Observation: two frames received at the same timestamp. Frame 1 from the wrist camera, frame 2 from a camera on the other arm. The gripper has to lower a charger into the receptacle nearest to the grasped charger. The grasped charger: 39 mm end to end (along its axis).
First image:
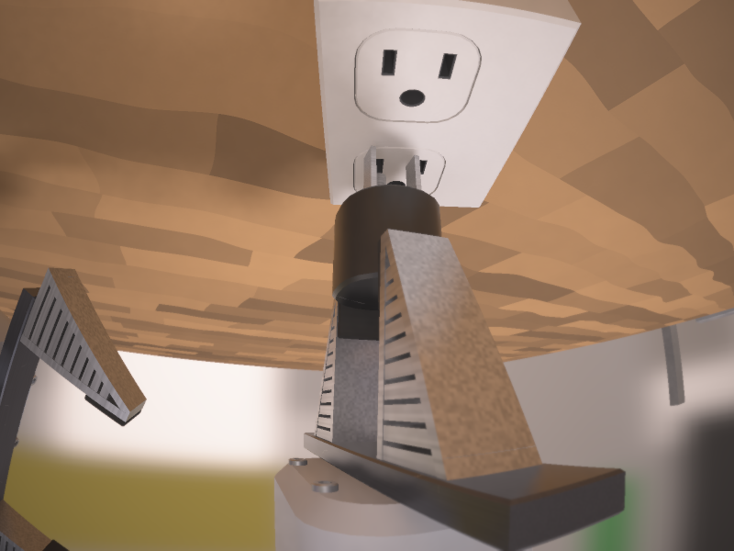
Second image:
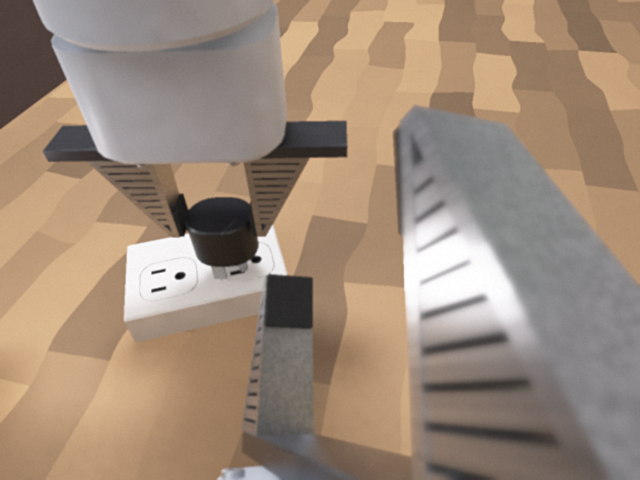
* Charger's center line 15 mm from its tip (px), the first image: [385, 210]
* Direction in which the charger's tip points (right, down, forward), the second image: [0.04, 0.70, 0.71]
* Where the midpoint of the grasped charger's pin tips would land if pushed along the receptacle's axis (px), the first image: [384, 162]
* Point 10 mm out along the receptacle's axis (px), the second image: [242, 248]
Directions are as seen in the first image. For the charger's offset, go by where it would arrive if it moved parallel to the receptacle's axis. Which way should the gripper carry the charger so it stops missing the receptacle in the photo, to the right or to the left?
It should carry it to the right.
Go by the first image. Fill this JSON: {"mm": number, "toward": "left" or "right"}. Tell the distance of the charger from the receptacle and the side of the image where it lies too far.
{"mm": 3.7, "toward": "left"}
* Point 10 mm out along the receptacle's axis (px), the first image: [399, 204]
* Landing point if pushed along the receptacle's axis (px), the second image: [233, 270]
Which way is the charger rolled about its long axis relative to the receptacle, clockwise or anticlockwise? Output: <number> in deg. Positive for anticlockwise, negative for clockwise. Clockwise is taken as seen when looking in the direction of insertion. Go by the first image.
-16
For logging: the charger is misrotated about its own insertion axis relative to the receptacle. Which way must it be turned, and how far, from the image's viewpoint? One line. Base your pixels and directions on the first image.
counterclockwise 16 degrees
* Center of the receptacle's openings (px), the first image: [397, 176]
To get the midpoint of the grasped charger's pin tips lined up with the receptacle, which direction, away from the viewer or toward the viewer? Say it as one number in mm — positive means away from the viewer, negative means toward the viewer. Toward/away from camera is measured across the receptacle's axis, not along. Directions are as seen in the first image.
7.7
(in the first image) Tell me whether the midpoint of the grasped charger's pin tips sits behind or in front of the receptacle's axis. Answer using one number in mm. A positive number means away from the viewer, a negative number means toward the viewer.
-7.7
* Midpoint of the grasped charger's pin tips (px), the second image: [232, 269]
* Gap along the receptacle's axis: 1.2 mm
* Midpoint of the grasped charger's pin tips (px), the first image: [385, 165]
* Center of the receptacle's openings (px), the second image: [245, 261]
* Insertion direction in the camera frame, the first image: [-0.01, -0.95, 0.32]
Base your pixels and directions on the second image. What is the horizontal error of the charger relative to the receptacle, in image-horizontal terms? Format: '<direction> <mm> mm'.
left 7.3 mm
